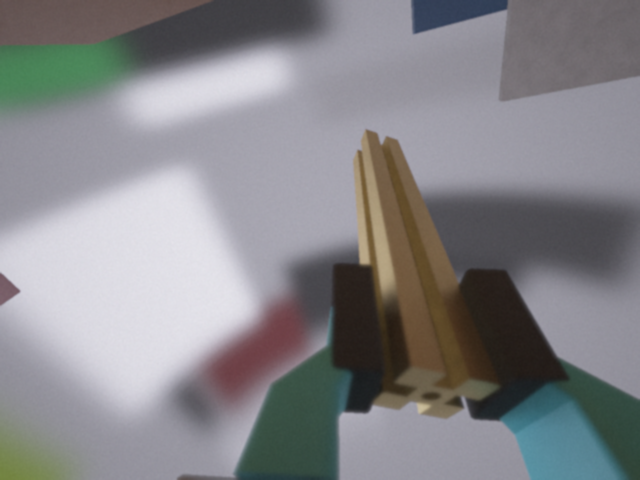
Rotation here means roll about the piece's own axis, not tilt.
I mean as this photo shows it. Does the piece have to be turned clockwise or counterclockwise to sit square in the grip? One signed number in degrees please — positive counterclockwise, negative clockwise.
16

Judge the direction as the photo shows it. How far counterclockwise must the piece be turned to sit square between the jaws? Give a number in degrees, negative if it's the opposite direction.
16

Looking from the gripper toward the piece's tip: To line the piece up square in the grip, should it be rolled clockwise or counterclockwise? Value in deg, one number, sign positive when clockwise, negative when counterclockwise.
-16
